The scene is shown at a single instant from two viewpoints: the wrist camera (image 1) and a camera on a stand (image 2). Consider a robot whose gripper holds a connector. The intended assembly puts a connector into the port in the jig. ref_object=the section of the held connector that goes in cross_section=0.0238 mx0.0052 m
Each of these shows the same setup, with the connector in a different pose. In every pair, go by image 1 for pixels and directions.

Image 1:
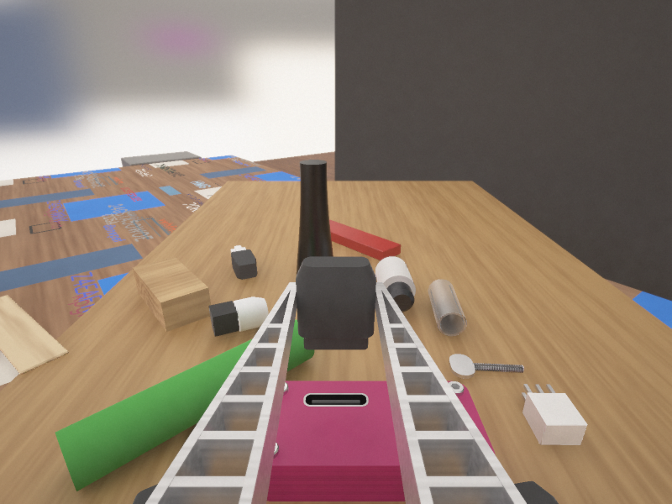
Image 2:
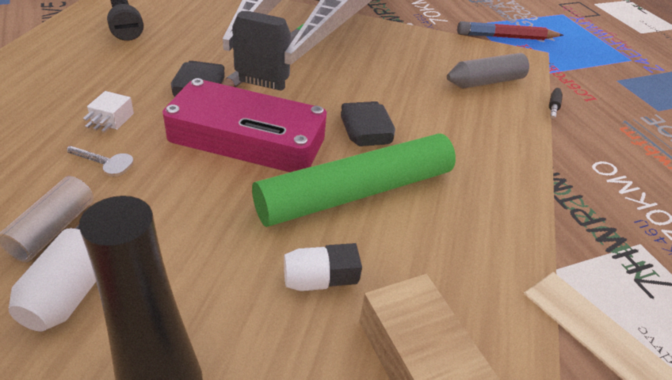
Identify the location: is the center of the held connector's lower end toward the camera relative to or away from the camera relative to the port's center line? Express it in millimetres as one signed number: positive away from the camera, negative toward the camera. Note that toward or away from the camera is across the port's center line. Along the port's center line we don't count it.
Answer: 0.0
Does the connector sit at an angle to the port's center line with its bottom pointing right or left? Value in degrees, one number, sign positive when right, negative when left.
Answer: 0
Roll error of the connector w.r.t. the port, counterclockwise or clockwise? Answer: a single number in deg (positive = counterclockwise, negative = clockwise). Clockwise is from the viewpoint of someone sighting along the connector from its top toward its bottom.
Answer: 0
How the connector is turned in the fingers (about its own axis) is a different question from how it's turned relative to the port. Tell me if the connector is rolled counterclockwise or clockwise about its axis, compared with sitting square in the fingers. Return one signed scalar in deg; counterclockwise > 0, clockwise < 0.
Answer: 0
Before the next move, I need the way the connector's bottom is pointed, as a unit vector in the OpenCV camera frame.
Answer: [0.00, 0.92, 0.40]

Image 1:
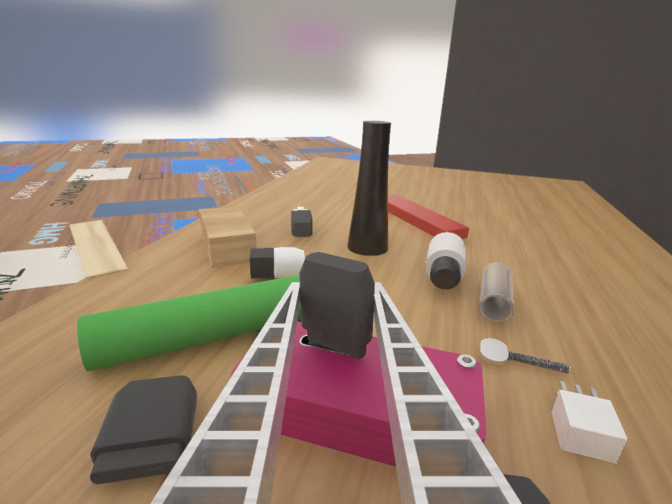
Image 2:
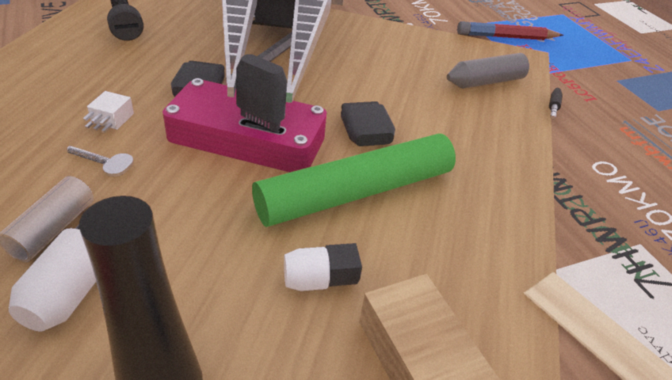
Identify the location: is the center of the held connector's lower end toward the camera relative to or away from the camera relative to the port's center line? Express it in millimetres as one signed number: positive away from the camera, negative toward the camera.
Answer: -2.3
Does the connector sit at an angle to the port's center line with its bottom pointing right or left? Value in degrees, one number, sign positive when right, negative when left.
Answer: 2
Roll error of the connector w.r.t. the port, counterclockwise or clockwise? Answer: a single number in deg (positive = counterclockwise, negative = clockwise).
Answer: -14
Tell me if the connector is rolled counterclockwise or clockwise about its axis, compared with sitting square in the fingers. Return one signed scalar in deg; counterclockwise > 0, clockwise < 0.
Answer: -30
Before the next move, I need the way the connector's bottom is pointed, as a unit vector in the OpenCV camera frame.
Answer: [0.00, 0.92, 0.40]

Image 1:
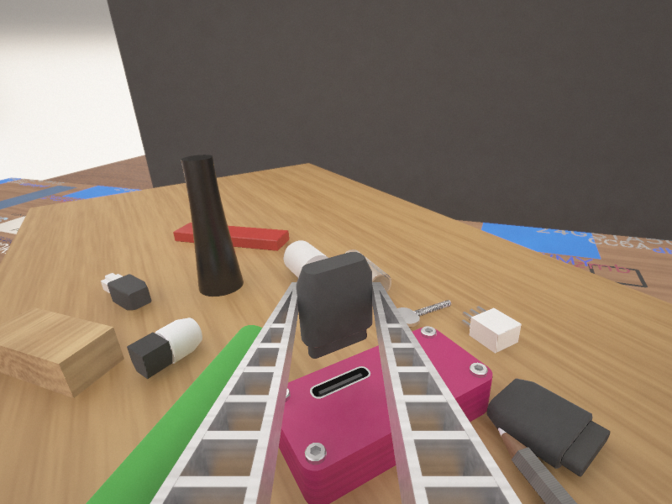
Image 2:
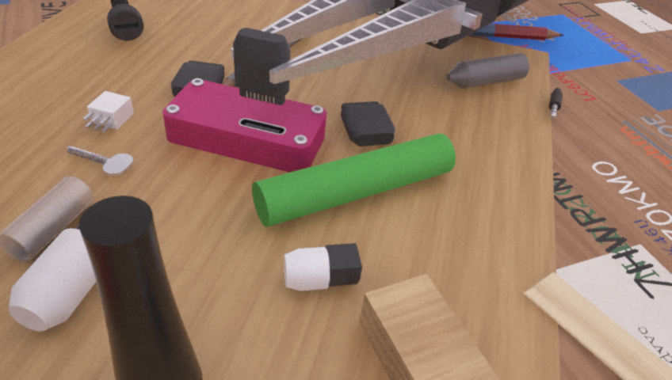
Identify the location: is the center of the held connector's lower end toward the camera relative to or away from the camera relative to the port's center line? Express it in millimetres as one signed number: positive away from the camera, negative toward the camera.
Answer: 0.1
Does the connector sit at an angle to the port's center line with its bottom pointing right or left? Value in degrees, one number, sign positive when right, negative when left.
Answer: 0
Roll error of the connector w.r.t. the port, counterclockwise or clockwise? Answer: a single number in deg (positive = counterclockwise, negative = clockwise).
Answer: 0
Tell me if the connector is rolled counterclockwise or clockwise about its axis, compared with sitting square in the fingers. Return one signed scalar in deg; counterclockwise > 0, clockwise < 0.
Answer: 29
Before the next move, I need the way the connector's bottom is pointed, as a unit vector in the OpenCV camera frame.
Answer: [0.04, 0.91, 0.42]

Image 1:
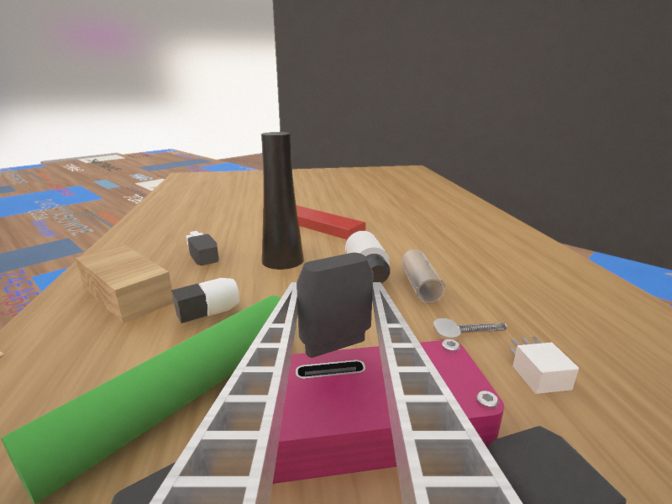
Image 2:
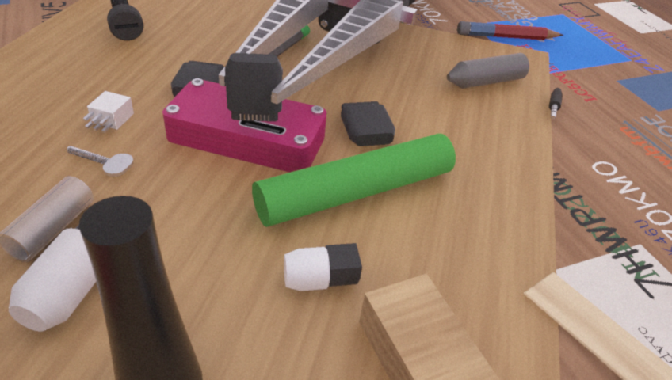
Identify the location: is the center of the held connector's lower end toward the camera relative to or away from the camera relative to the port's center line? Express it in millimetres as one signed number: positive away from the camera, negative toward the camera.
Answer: 4.2
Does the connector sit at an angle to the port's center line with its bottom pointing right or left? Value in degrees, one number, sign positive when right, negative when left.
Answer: 0
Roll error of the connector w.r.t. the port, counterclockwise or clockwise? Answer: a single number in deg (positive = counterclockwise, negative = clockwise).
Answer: 18
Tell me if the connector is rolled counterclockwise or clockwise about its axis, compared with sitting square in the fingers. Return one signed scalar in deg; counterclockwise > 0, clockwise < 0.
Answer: 27
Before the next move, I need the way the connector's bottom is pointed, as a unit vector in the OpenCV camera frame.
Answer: [0.00, 0.92, 0.40]
